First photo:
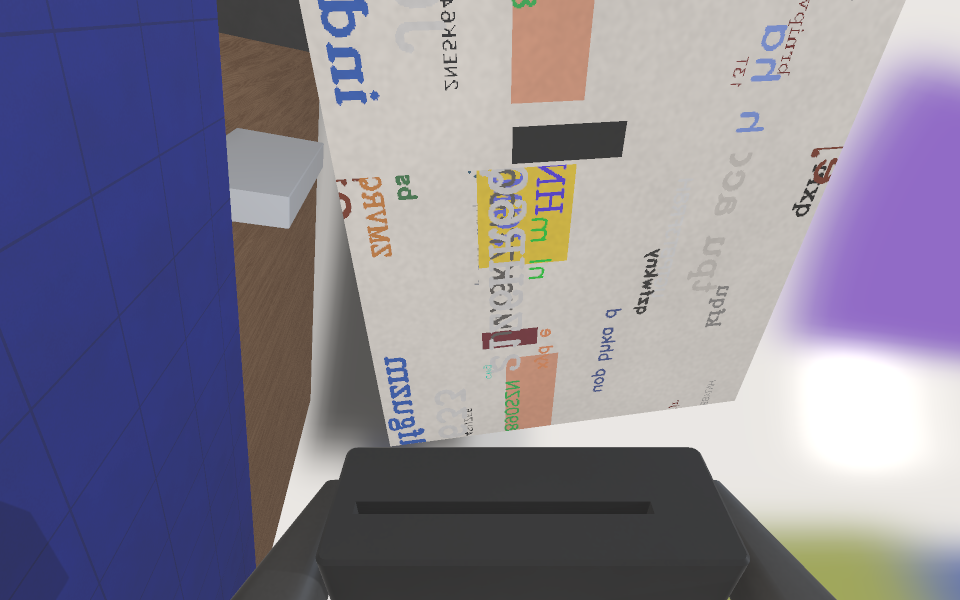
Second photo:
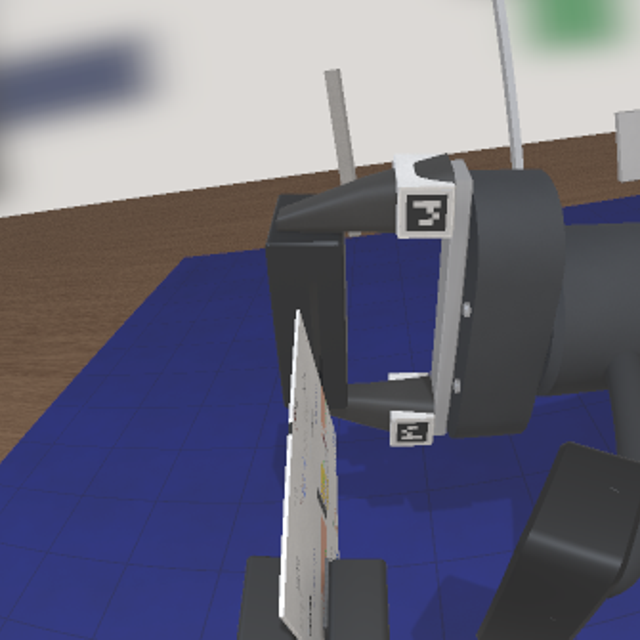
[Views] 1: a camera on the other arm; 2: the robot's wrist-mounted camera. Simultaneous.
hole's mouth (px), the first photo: [503, 507]
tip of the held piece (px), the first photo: [569, 421]
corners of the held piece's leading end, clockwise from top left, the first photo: [400, 441], [723, 398], [726, 402], [400, 446]
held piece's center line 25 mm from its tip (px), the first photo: [587, 284]
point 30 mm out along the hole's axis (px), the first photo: [507, 390]
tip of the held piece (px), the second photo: [317, 378]
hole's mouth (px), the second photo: [316, 347]
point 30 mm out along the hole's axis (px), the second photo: [312, 410]
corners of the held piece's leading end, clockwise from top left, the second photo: [297, 313], [300, 313], [334, 430], [332, 431]
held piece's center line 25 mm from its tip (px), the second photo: [316, 442]
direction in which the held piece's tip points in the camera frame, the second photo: [-0.03, -0.41, 0.91]
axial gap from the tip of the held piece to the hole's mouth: 25.4 mm
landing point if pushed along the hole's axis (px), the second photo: [321, 326]
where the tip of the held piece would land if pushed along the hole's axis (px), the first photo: [555, 517]
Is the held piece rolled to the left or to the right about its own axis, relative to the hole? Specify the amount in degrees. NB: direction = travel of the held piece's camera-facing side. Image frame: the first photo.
9 degrees right
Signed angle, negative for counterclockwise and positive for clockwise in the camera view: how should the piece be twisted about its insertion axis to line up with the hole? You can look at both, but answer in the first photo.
9°
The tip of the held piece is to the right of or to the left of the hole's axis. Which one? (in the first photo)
right
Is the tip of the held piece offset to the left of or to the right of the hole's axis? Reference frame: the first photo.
right
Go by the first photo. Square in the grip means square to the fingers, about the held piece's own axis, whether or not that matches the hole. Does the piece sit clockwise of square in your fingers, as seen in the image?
No
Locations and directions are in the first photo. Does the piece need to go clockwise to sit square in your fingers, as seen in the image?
Yes
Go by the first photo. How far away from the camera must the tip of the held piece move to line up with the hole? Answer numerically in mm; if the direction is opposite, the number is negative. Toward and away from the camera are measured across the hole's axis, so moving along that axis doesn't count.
0.3
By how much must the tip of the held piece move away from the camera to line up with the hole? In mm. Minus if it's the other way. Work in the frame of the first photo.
0.3
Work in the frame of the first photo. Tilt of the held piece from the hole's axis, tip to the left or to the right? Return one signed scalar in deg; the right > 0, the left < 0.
0
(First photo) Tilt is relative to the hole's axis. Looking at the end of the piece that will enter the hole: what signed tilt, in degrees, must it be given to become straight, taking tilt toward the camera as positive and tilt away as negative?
2°
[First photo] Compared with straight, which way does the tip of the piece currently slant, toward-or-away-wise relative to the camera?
Away from the camera
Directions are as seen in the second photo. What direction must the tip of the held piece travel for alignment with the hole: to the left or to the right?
left
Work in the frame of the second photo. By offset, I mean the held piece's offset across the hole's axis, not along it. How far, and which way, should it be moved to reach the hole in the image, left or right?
0.9 mm left
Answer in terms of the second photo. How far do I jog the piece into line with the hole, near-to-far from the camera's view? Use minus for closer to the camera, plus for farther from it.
+9.6 mm
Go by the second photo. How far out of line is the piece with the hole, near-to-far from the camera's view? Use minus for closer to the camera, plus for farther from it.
-9.6 mm
